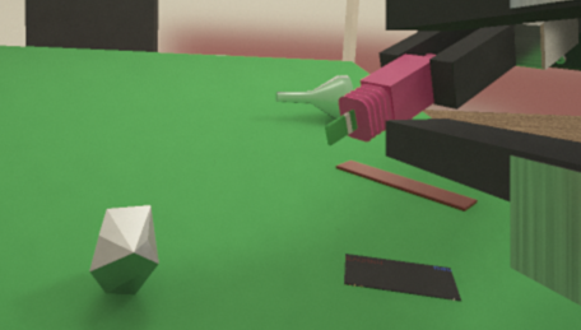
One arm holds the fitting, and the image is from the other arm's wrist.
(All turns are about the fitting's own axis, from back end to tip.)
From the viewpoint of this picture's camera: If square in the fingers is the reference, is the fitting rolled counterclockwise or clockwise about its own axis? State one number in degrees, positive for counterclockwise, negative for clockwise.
0
